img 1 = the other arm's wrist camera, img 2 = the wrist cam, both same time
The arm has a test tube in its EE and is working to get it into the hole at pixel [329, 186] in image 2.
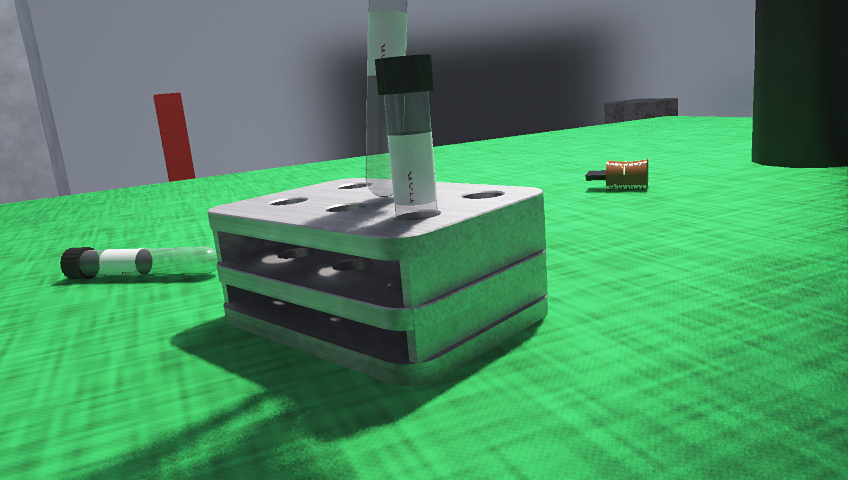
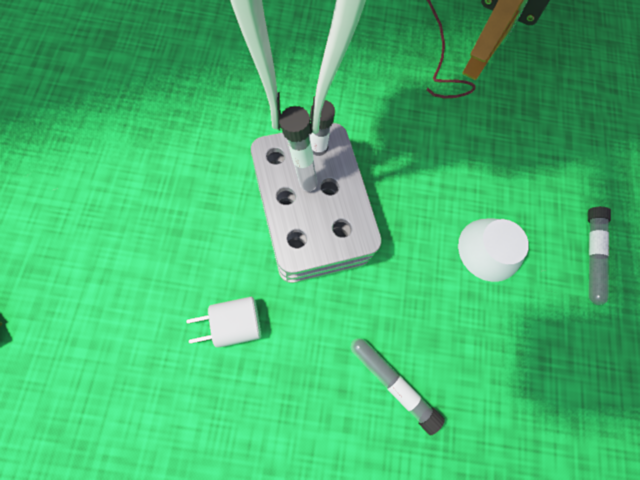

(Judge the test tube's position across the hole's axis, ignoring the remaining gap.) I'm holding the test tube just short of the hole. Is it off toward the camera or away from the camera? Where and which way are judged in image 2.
It's off toward the camera.
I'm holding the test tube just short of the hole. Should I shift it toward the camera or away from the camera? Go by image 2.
I should shift it away from the camera.
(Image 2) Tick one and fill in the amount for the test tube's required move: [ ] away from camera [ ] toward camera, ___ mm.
Away from camera, 2.7 mm
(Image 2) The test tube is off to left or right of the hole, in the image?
Left
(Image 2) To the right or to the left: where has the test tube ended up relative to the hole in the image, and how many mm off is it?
To the left, 13.4 mm
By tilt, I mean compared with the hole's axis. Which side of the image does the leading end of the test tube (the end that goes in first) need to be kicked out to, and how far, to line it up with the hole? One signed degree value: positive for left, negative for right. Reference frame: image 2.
8°
